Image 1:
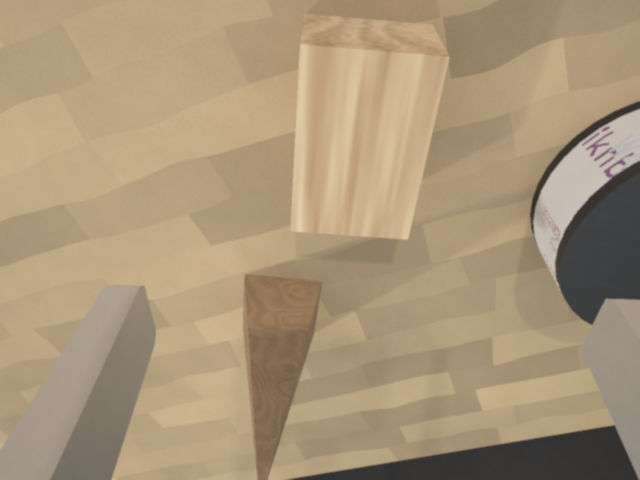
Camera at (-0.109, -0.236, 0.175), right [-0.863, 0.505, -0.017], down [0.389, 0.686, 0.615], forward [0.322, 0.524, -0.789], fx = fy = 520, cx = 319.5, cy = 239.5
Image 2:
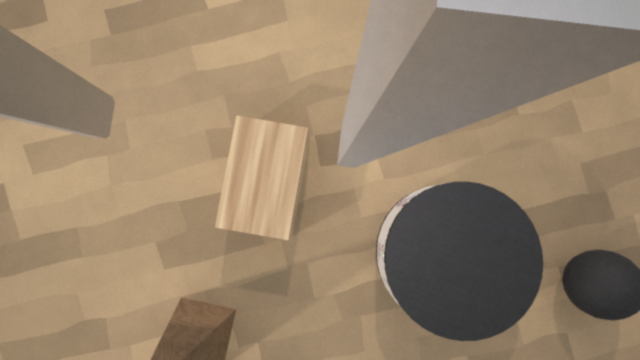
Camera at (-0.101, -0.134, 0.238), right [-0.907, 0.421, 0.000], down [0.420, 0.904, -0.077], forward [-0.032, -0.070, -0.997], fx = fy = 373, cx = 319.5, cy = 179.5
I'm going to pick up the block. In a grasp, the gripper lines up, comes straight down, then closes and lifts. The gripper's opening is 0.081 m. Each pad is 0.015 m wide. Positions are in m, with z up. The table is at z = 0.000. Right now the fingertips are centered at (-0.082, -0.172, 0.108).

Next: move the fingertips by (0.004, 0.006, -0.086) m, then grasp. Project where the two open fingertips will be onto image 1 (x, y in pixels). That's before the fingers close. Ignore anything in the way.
(227, 130) and (479, 137)

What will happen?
It's held firmly, and lifts cleanly.

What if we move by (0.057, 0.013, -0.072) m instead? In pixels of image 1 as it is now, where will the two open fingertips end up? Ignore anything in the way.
(106, 237) and (344, 243)

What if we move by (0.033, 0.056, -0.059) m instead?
(233, 320) and (465, 327)
